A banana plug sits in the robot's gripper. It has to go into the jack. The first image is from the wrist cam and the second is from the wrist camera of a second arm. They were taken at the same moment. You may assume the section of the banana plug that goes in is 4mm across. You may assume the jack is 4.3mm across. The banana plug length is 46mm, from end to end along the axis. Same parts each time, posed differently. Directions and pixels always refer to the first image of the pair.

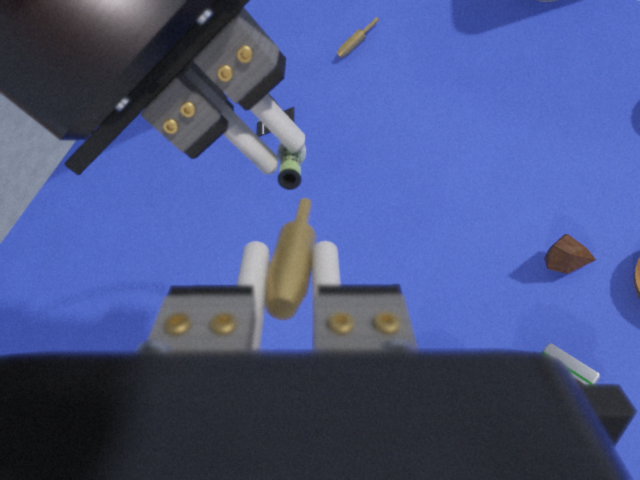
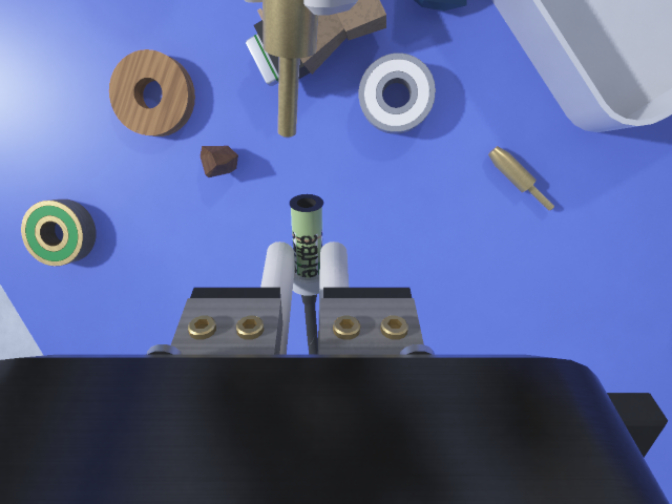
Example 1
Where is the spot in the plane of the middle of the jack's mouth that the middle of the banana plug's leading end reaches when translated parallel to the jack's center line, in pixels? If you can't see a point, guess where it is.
(306,179)

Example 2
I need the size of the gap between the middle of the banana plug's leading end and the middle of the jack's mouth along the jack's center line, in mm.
14.8 mm

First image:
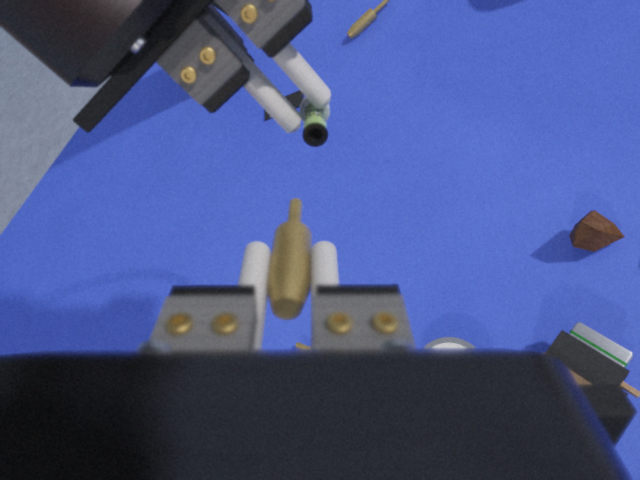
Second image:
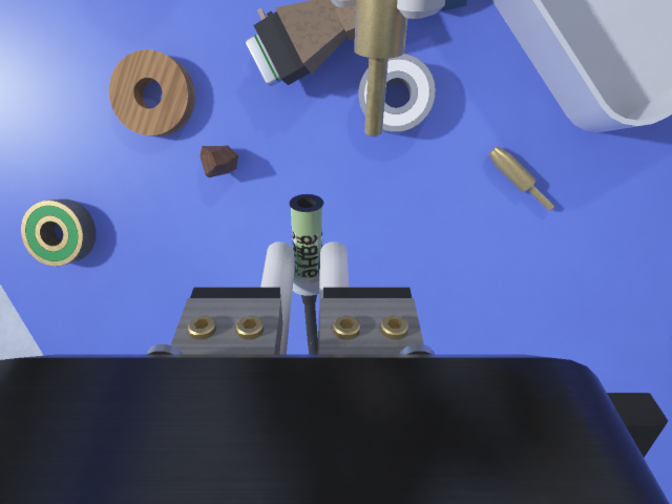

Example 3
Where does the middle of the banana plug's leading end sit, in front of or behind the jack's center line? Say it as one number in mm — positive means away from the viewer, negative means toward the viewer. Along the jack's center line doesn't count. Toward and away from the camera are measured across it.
16.3

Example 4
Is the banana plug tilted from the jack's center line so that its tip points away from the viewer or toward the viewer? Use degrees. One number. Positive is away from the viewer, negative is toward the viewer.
0

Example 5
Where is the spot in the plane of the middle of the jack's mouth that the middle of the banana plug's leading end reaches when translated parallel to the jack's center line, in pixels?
(296,182)

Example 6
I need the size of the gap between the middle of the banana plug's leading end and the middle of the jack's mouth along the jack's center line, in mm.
12.9 mm
